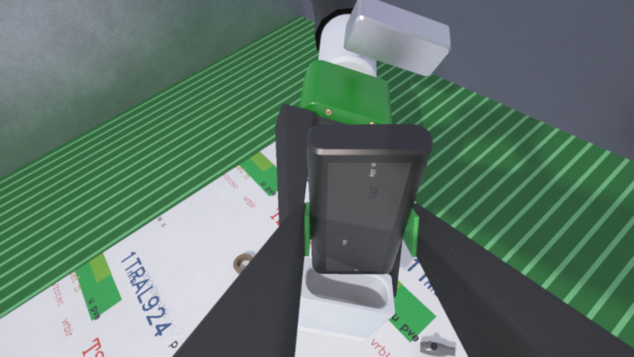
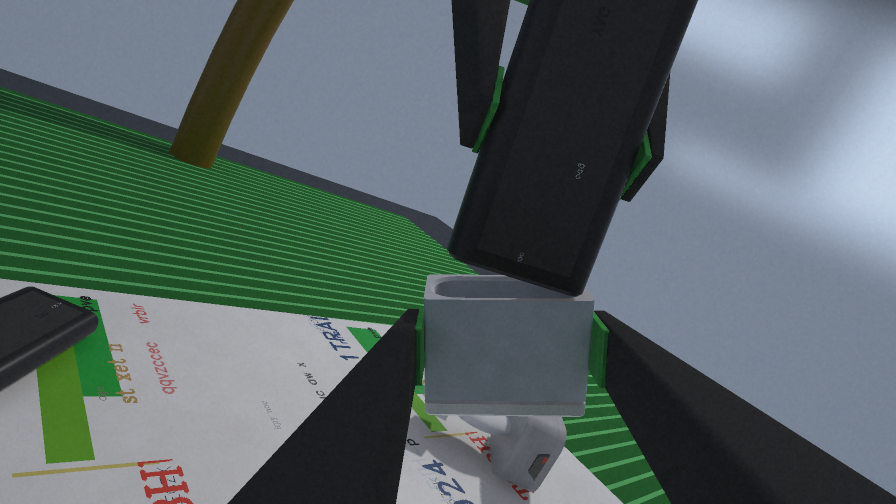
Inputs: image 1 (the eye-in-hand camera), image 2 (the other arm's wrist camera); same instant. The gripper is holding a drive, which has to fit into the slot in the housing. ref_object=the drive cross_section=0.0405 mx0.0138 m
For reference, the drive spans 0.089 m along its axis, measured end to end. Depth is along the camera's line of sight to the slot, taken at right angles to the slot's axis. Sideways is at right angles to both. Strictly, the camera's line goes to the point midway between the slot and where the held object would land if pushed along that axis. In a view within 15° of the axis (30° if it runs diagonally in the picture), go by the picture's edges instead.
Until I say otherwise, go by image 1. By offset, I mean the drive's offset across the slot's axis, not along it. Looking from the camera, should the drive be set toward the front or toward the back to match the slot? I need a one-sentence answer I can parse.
It should be set toward the front.
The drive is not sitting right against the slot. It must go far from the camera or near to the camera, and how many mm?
Near to the camera, by 7 mm.
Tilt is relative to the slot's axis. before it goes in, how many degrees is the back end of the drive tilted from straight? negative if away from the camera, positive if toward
+14°
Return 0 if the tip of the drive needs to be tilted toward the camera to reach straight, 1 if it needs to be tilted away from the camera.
0
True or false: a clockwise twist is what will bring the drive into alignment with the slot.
True
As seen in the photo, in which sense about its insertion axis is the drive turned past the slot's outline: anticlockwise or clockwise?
anticlockwise
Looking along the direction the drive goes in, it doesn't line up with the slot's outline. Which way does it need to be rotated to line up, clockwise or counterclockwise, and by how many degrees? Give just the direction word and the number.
clockwise 3
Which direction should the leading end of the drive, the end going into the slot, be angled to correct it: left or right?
left
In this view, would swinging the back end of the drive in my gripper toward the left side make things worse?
Yes
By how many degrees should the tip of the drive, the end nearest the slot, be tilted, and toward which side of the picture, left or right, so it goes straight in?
12° to the left
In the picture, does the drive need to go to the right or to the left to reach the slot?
It needs to go to the right.
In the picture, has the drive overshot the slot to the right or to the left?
It has overshot to the left.
